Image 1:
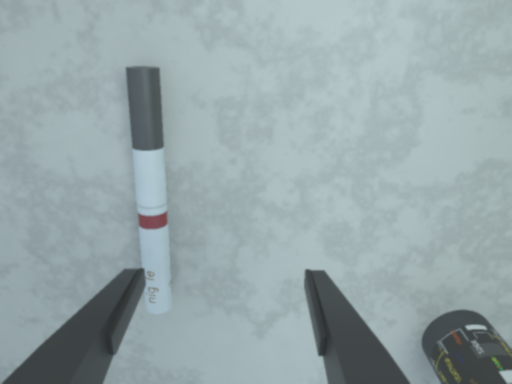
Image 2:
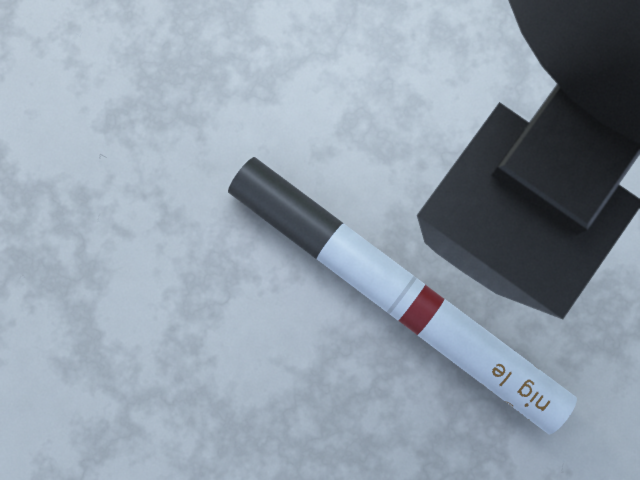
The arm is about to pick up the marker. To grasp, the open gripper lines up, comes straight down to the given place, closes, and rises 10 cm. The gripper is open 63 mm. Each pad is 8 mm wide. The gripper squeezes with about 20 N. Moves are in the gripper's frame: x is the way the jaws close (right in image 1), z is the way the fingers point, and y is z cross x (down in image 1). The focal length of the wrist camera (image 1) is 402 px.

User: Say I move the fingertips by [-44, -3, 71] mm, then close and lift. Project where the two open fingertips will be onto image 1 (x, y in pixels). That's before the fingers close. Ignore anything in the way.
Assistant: [96, 200] and [210, 201]

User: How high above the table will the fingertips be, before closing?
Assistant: 6 mm

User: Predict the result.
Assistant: It's held firmly, and lifts cleanly.
